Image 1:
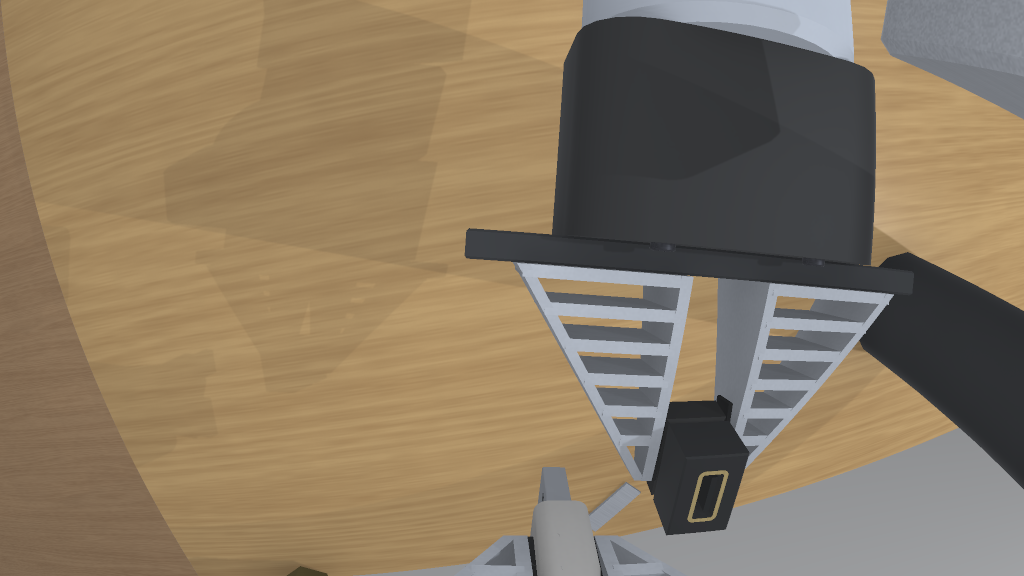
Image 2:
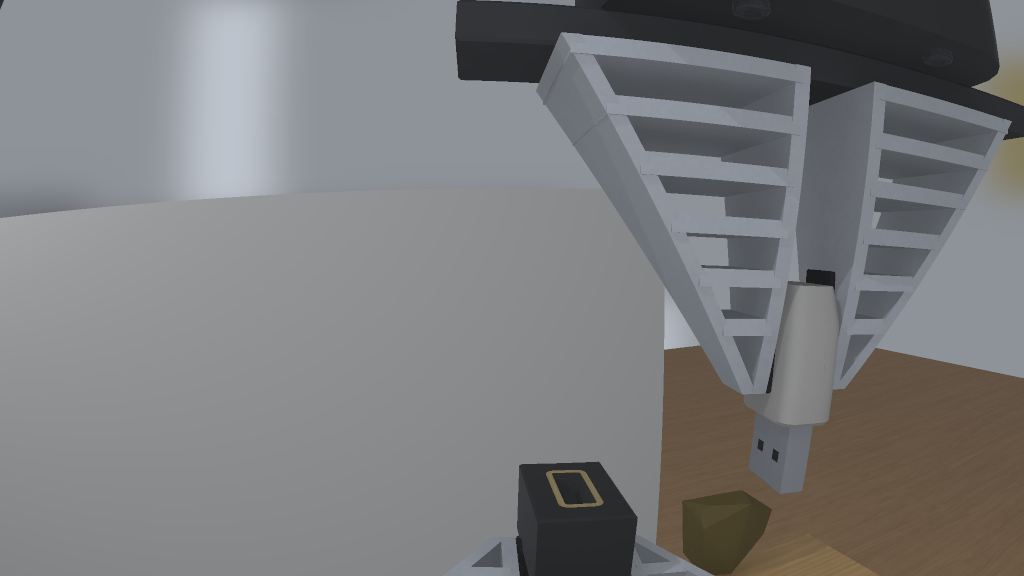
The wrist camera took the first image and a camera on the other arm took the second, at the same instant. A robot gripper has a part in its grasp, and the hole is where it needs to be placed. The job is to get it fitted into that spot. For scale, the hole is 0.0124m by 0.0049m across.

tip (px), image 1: (550, 489)
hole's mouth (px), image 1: (707, 497)
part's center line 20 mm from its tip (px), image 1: (561, 562)
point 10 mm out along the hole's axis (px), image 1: (722, 528)
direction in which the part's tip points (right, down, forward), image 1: [-0.04, -0.34, 0.94]
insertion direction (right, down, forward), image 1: [-0.04, -0.34, 0.94]
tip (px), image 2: (774, 480)
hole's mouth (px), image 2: (573, 487)
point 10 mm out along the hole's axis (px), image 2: (576, 428)
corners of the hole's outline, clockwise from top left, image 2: (551, 473), (579, 472), (597, 503), (565, 504)
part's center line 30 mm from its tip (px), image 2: (794, 304)
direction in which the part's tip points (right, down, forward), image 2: [-0.03, 1.00, 0.08]
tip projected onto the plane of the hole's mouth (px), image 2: (774, 481)
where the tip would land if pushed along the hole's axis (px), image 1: (550, 489)
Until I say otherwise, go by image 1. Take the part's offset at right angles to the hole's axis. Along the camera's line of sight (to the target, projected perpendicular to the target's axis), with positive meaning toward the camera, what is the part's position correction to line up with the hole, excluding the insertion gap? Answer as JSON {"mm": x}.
{"mm": -16.8}
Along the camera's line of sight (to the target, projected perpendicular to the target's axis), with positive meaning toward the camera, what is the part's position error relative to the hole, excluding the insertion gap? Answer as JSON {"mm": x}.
{"mm": 16.8}
